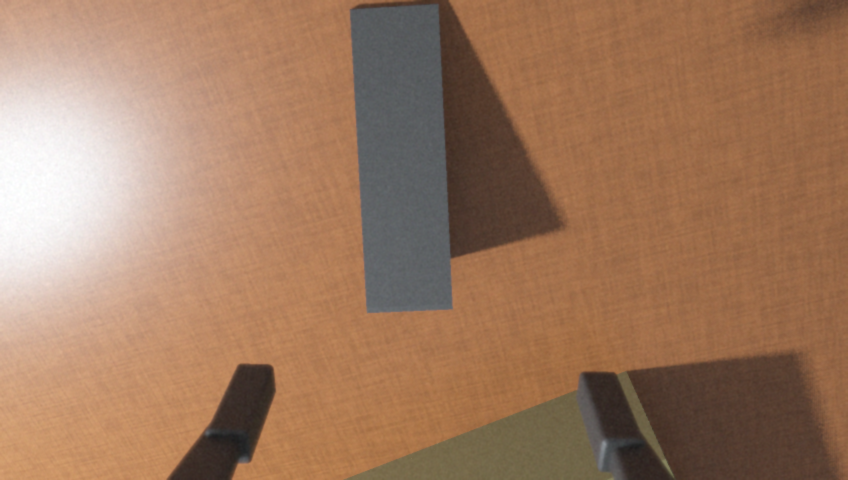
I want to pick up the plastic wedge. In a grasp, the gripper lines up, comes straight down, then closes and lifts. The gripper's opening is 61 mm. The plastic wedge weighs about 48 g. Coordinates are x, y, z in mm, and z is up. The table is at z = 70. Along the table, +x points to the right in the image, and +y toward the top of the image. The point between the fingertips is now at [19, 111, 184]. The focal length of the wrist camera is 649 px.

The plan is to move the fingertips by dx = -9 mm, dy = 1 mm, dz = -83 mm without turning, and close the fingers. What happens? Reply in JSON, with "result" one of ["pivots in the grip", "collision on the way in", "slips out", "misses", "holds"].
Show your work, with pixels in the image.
Open fingertips: [304, 216] and [496, 220]
Their height above the table: 31 mm
Way in: clear.
Between the pads: nothing. They close 3 mm short of it.
Answer: {"result": "misses"}
